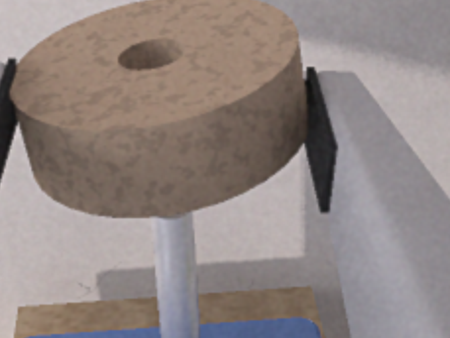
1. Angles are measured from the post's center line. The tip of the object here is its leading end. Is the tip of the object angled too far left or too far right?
Too far right
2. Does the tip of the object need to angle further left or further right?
Further left
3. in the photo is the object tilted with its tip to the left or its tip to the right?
right
